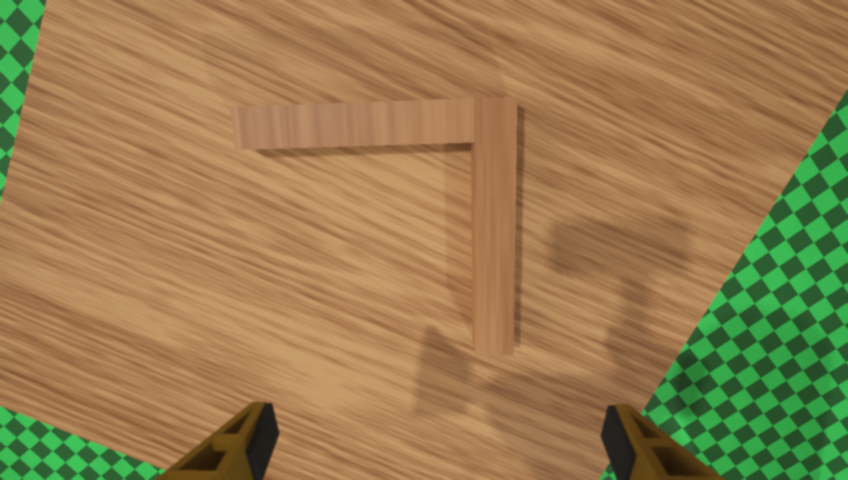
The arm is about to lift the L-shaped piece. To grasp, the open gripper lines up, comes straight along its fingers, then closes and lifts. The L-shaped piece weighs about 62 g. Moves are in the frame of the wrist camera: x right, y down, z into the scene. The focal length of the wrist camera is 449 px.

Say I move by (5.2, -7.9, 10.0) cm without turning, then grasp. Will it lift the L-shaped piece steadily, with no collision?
Yes

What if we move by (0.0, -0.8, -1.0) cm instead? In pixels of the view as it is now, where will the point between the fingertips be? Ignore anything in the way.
(439, 403)

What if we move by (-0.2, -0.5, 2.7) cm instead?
(428, 371)
